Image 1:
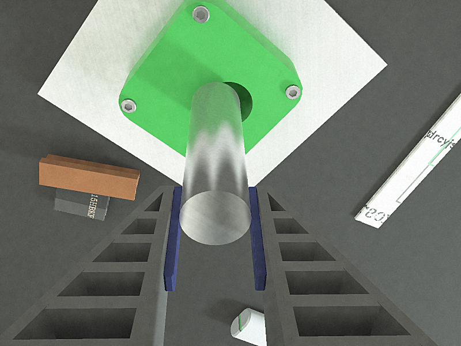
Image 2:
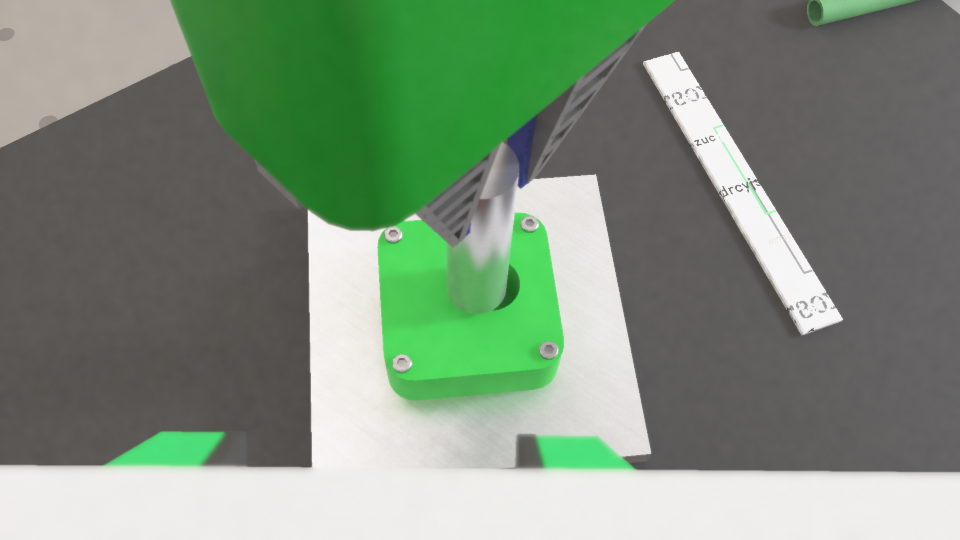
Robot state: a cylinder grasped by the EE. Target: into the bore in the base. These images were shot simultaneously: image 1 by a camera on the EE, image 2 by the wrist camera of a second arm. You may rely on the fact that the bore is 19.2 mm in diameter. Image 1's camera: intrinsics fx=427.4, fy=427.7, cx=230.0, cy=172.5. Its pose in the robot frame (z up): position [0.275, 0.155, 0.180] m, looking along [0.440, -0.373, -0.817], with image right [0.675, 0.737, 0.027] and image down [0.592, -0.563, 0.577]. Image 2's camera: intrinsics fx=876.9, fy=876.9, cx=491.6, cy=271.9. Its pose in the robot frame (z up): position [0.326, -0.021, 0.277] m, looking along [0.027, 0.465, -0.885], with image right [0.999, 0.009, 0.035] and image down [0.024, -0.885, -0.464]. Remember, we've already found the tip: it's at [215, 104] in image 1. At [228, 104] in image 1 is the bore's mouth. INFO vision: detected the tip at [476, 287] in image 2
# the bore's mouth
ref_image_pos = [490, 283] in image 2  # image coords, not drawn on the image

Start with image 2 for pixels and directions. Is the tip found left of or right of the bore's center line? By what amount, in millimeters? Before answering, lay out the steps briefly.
Tip at [476, 287], bore at [490, 283]
Gap along the axis ≈ 2.6 mm
Pushed straight in, it lands at [476, 290]
Its miss has a component of 13.3 px left
Scale that way ≈ 3.13 px/mm
Offset = 13.3 / 3.13 = 4.2 mm
So: Left, 4.2 mm

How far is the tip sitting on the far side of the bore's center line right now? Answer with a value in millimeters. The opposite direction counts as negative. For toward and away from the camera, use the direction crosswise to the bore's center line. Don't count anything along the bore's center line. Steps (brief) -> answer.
Image 2: tip at [476, 287], bore at [490, 283]
Image 1: tip at [215, 104], bore at [228, 104]
Let g be the gap along the axis, d the offset away from image 2's camera, and s the offset to the right in image 2
s ≈ -4.3 mm
In image 2 it looks -1.5 mm out along the axis: 0.45 g + 0.89 d + 0.01 s = -1.5
In image 1 it looks -0.3 mm out along the axis: 0.44 g - 0.55 d + 0.71 s = -0.3
Solving: g = 2.6 mm, d = -2.9 mm
So: -2.9
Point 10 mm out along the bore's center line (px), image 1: [229, 116]
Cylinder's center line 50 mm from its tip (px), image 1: [215, 181]
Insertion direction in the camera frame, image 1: [-0.03, -0.58, 0.82]
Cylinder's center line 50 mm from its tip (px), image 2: [480, 202]
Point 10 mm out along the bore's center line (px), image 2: [491, 268]
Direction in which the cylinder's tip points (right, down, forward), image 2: [-0.03, 0.46, 0.89]
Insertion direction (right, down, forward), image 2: [-0.03, 0.46, 0.89]
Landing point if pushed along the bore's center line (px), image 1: [215, 101]
